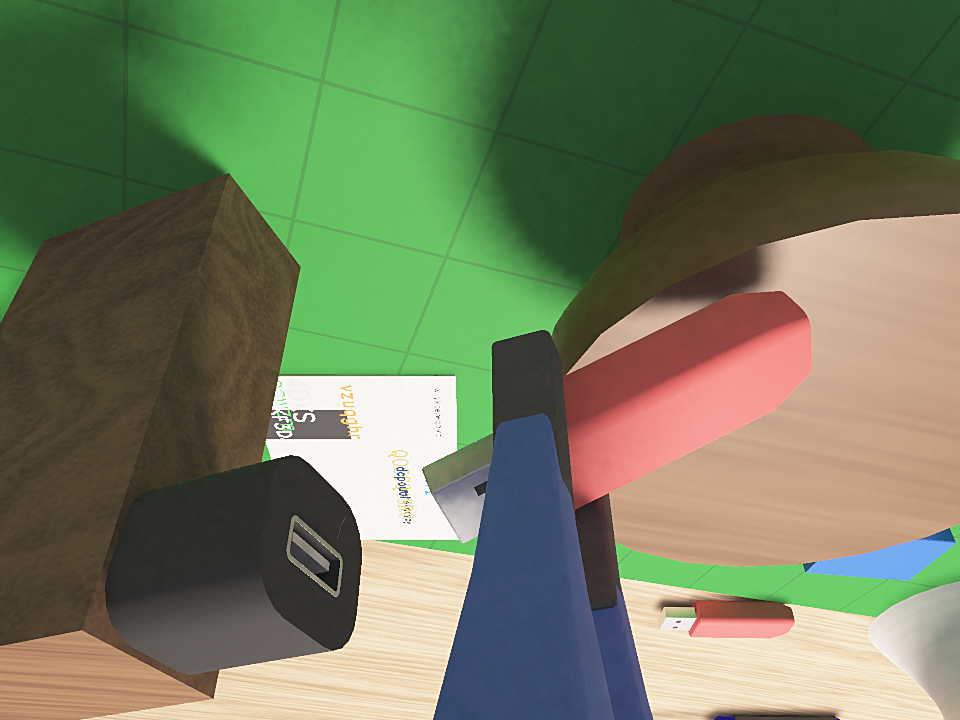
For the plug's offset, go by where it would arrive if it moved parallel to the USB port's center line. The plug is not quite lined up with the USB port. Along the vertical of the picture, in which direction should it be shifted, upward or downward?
Downward

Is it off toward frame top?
Yes

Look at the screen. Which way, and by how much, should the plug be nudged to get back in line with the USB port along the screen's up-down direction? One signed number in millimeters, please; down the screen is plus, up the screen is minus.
+3 mm

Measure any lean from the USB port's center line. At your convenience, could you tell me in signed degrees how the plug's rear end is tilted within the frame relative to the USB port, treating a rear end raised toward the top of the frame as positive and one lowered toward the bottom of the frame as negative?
+14°

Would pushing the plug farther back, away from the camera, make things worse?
No

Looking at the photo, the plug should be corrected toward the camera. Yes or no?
No

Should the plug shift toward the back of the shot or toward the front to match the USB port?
Toward the back

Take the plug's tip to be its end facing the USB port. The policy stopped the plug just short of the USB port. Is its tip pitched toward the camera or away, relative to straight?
Its tip is pitched toward the camera.

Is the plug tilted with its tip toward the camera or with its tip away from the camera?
It's tilted 16° with its tip toward the camera.
